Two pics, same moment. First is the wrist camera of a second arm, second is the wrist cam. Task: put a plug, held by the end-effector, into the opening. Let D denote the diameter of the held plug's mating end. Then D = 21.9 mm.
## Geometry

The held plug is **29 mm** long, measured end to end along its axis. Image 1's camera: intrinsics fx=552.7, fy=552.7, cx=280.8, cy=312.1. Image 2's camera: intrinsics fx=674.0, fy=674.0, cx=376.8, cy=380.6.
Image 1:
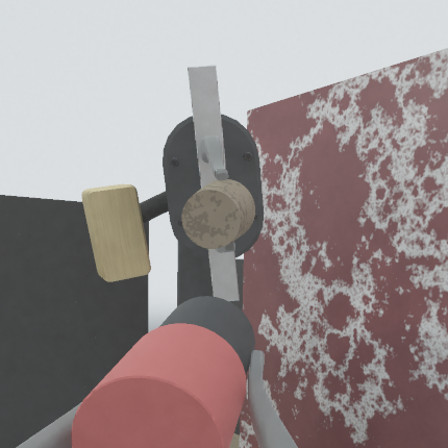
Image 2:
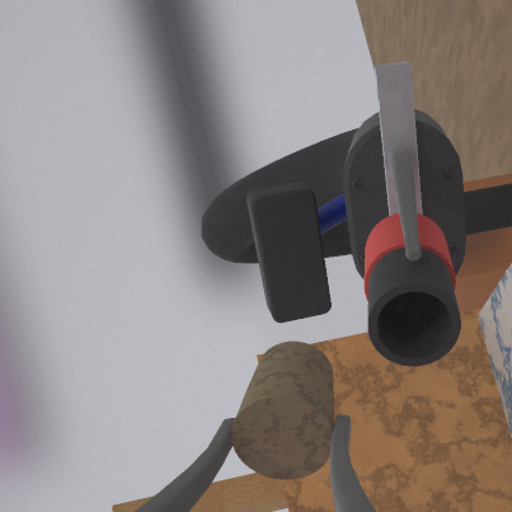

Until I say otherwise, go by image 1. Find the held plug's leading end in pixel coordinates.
x=210, y=219

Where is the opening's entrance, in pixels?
x=209, y=340

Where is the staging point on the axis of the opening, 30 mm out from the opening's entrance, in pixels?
x=226, y=311

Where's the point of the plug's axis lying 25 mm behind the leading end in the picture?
x=223, y=210

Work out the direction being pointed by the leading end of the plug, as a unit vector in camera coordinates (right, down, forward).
[-0.08, 0.30, -0.95]

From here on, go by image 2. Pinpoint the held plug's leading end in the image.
x=295, y=374

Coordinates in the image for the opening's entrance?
x=414, y=326

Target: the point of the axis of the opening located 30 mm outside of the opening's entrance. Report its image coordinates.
x=420, y=378

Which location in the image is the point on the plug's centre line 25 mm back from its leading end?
x=284, y=430

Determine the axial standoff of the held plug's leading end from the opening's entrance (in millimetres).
29 mm

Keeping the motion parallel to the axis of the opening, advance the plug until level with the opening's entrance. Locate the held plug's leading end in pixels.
x=305, y=324

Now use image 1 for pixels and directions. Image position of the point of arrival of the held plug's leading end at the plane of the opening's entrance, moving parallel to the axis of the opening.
x=191, y=233

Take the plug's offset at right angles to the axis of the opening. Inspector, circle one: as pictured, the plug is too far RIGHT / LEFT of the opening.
Left

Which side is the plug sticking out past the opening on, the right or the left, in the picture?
left

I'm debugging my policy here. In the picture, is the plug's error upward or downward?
Upward

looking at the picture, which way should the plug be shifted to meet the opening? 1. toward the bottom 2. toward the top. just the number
1
